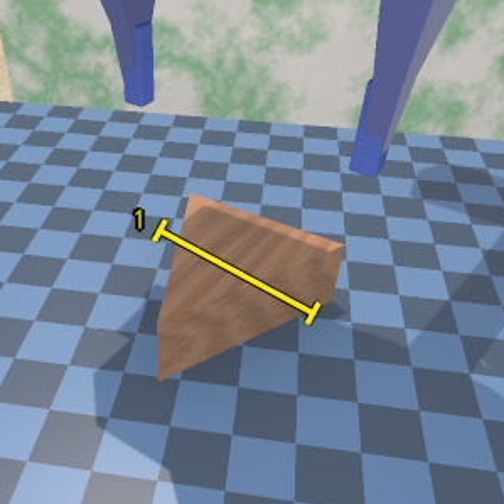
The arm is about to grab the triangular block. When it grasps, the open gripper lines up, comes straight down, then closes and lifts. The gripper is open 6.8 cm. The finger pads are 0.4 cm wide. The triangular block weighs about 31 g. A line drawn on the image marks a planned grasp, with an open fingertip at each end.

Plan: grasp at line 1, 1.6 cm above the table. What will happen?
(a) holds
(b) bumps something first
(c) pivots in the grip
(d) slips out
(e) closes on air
a
